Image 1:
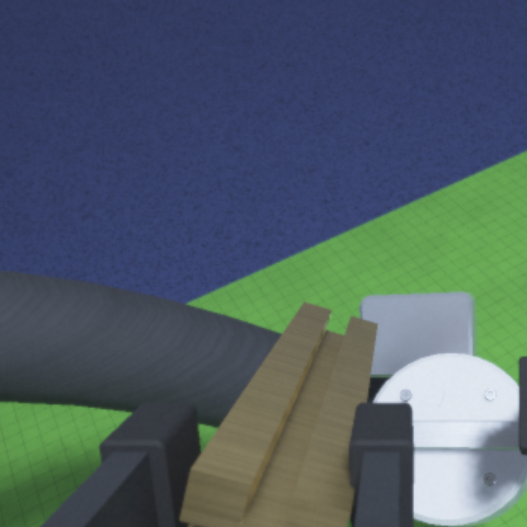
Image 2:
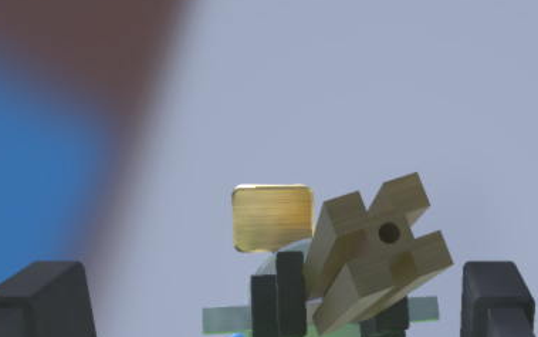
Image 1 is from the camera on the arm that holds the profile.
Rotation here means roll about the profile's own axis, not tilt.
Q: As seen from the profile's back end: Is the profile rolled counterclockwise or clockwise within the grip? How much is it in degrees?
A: Clockwise, 17°
